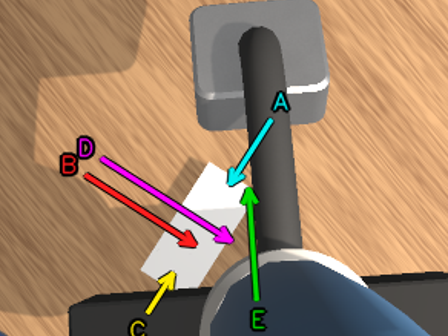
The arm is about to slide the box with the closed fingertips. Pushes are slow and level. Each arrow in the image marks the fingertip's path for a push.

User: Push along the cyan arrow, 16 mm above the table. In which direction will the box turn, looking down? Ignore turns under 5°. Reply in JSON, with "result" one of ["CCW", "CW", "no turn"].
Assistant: {"result": "no turn"}
